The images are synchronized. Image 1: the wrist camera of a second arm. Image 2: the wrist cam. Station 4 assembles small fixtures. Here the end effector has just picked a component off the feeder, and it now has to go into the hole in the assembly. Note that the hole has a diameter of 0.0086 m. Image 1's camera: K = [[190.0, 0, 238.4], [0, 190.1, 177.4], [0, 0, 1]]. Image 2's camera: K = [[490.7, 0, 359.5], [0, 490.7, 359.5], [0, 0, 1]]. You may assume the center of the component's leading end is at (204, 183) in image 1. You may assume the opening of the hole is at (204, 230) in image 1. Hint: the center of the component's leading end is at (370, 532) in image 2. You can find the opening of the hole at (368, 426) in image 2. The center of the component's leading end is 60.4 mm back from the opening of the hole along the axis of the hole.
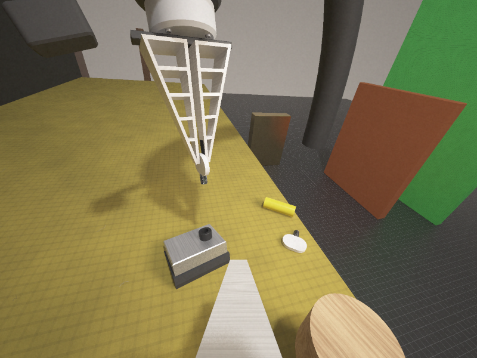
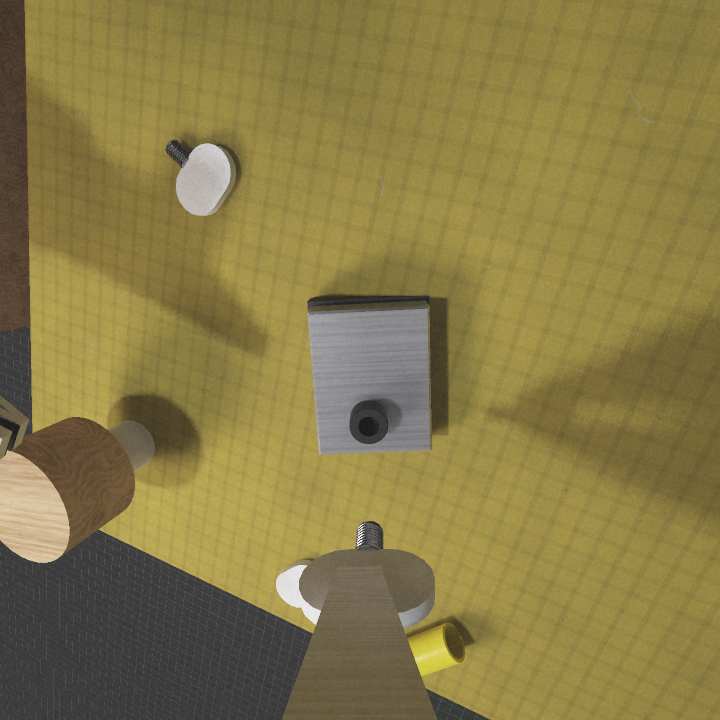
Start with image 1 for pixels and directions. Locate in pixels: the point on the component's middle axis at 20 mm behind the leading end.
(201, 166)
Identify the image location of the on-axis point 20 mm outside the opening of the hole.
(202, 216)
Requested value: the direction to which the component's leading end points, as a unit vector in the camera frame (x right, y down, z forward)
[0.07, 0.93, 0.36]
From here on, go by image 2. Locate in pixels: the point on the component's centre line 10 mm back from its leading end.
(368, 553)
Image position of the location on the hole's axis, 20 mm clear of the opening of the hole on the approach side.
(368, 448)
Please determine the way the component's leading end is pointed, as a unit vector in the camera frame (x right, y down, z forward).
[0.05, -0.25, 0.97]
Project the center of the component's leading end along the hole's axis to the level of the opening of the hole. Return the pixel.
(369, 443)
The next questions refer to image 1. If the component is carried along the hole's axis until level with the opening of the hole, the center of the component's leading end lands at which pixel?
(210, 228)
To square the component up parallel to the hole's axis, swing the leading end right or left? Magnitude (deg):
0°
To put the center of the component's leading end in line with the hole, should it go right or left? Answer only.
left
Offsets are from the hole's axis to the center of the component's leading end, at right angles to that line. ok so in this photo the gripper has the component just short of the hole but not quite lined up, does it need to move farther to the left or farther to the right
farther to the left
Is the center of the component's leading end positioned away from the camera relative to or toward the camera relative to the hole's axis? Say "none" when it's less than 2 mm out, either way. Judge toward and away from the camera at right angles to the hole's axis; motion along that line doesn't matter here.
away
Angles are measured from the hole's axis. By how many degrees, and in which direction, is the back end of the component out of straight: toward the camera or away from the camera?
2°, toward the camera
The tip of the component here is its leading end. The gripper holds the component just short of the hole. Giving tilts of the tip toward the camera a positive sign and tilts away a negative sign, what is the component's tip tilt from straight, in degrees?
-2°
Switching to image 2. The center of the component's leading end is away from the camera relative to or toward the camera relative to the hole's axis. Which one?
away
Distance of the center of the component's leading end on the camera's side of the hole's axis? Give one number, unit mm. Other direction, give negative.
-7.5
